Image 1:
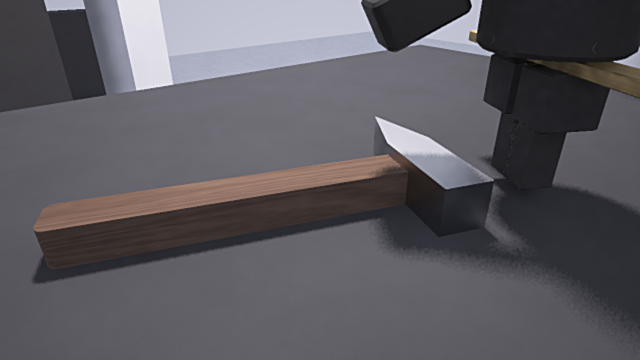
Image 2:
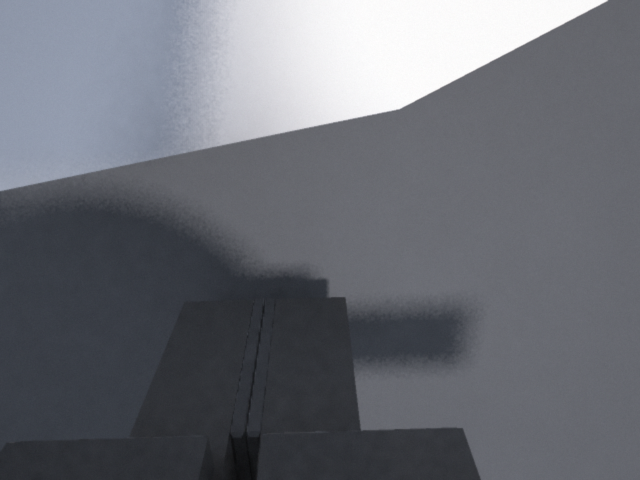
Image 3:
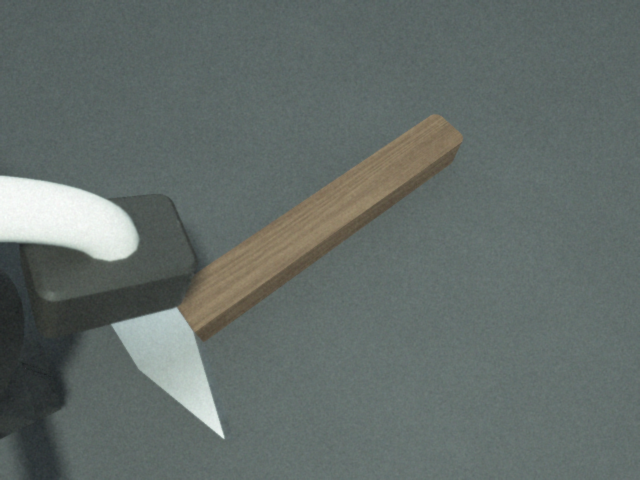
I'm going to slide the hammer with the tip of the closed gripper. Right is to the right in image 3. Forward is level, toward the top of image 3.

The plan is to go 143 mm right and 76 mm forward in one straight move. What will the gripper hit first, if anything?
The hammer
